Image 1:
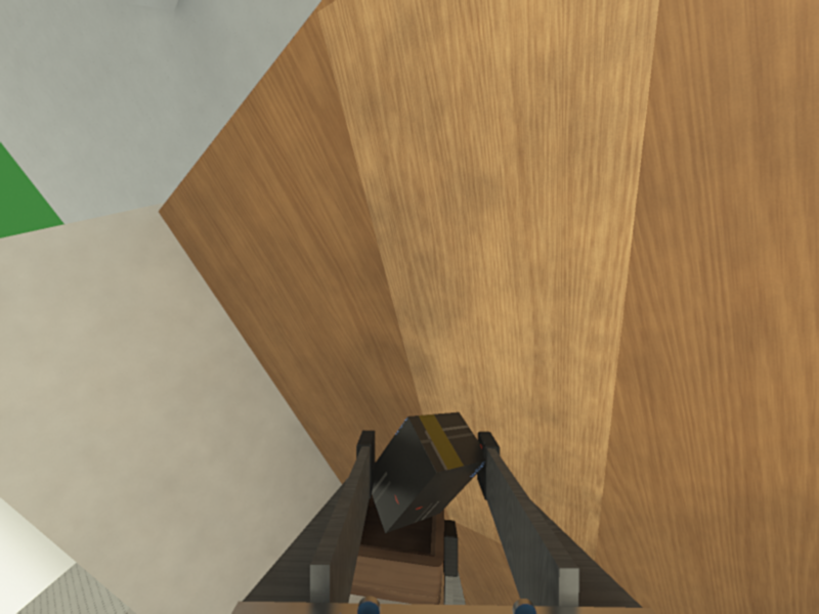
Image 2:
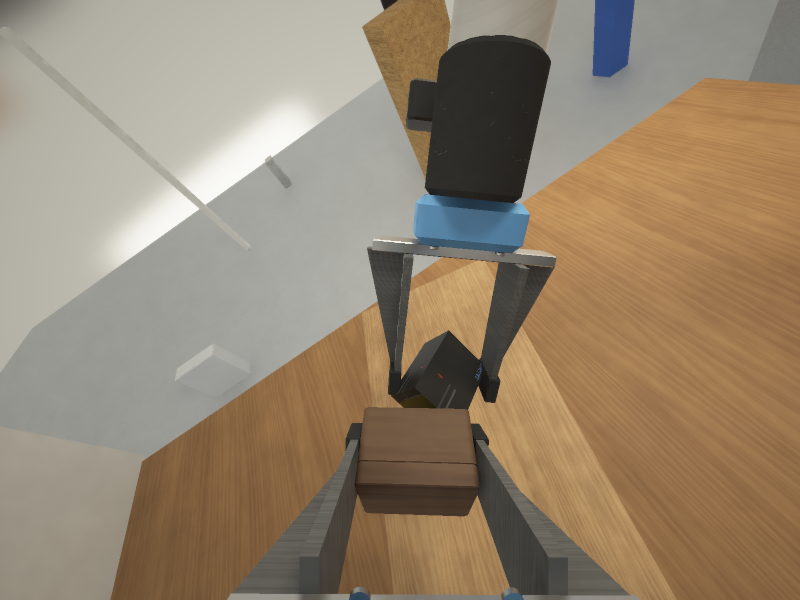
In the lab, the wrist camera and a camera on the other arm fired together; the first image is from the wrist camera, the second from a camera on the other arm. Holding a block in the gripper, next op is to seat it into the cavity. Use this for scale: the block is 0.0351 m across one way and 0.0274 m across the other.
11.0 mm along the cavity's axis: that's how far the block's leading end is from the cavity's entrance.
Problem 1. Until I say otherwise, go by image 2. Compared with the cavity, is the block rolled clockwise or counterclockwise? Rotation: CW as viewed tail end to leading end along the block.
counterclockwise

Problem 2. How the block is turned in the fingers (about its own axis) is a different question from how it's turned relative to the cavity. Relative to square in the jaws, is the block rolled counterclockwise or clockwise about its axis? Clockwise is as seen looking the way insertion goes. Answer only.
counterclockwise

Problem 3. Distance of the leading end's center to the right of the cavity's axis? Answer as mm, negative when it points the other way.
4.4

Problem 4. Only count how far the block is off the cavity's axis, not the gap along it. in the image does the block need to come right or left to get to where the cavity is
left

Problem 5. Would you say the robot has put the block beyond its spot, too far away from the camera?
Yes

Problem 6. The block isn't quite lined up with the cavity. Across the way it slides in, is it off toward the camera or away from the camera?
away
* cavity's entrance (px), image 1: (394, 511)
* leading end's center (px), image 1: (403, 495)
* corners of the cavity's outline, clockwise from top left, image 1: (364, 479), (434, 487), (430, 551), (347, 540)
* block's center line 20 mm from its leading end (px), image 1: (421, 472)
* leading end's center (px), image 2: (423, 412)
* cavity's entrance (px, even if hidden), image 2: (415, 428)
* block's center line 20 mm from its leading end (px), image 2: (437, 385)
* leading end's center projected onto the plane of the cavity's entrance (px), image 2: (423, 430)
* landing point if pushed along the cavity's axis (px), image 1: (403, 508)

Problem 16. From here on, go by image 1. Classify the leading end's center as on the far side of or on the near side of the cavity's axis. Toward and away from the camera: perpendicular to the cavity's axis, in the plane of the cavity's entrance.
far side

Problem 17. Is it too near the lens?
No
